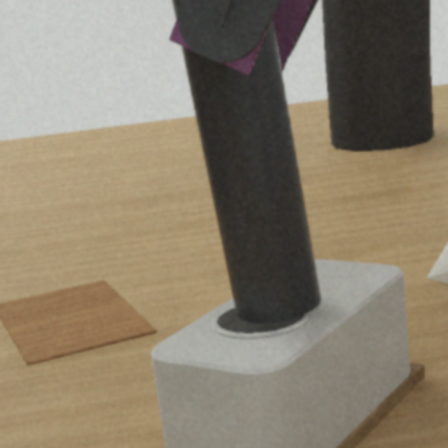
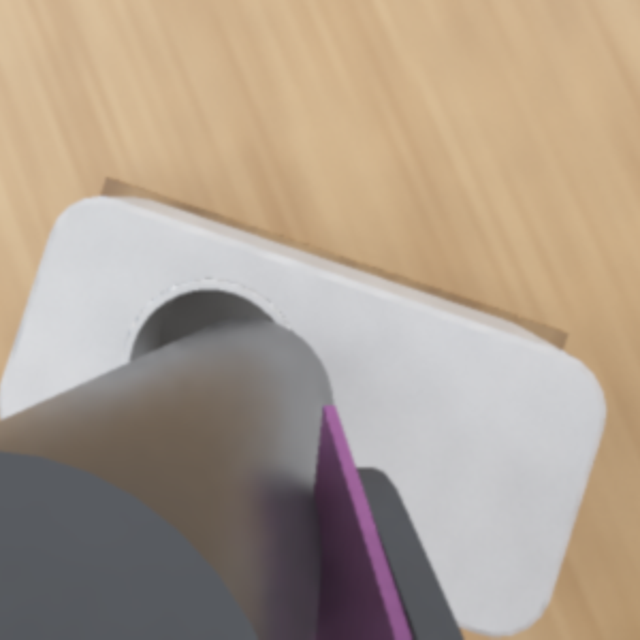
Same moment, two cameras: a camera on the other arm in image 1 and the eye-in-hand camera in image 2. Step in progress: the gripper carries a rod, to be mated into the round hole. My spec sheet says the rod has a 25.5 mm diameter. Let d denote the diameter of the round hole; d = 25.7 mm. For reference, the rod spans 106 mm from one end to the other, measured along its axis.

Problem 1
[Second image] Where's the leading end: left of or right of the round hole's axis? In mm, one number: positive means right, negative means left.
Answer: 5.9
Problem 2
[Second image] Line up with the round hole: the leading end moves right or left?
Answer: Left
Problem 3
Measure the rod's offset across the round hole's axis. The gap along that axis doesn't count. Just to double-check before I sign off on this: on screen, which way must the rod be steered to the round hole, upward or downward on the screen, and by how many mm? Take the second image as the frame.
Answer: Upward, 4.1 mm
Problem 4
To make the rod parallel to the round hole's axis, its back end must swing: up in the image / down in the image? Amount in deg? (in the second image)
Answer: Down, 4°
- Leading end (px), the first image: (278, 305)
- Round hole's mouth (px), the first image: (261, 316)
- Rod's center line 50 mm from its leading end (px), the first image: (247, 139)
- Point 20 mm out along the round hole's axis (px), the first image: (253, 250)
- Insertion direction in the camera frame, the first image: [0.10, 0.95, 0.31]
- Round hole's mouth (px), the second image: (210, 372)
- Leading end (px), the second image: (248, 402)
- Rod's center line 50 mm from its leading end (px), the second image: (197, 474)
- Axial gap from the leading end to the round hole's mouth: 1.1 mm
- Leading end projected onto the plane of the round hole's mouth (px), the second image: (249, 400)
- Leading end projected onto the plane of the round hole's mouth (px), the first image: (279, 309)
